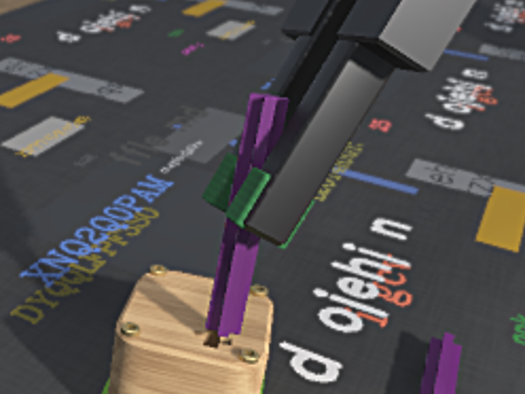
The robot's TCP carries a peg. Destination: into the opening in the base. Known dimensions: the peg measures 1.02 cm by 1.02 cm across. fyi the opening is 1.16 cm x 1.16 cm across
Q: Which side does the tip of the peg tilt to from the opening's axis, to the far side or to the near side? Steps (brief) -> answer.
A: If it were straight, the peg would be seen about 61° from end-on
It's seen about 68° from end-on
Its tail end leans 68 - 61 = 7° to the far side, so its tip points to the near side
Final answer: near side

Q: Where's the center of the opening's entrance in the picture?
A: (212, 337)

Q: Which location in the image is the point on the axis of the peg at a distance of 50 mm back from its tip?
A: (255, 165)

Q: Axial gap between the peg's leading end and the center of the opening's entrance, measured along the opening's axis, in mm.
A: 3.0 mm

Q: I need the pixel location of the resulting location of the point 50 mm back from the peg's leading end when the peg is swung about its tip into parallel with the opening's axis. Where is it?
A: (253, 170)

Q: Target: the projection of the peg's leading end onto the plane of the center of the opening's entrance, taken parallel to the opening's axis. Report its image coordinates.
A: (220, 339)
